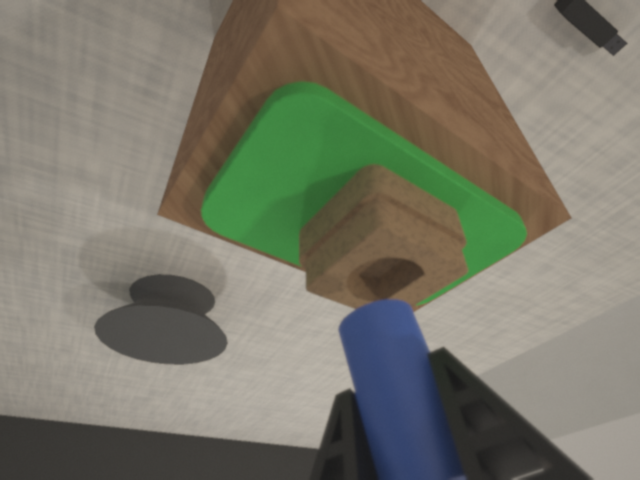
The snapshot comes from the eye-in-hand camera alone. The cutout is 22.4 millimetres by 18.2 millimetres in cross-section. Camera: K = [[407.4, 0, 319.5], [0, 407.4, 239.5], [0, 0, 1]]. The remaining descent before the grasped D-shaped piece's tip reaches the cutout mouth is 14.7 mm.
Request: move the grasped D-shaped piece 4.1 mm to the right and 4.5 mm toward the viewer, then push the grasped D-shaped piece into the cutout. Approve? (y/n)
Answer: No. That move goes the wrong way. Tilt the grasped D-shaped piece's tail end 11 degrees to the left, pivoting on its tip. Roll it 23 degrees anticlockwise, as seen from its tail end. Move the grasped D-shaped piece 4.1 mm to the right and 4.5 mm away from the viewer. Then slide it straight in.
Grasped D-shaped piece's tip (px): (375, 321)
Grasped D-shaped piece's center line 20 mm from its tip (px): (402, 398)
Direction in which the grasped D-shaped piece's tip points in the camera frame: [-0.21, -0.73, 0.65]
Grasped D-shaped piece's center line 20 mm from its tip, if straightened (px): (385, 401)
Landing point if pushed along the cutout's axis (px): (369, 274)
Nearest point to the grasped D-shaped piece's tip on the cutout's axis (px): (392, 328)
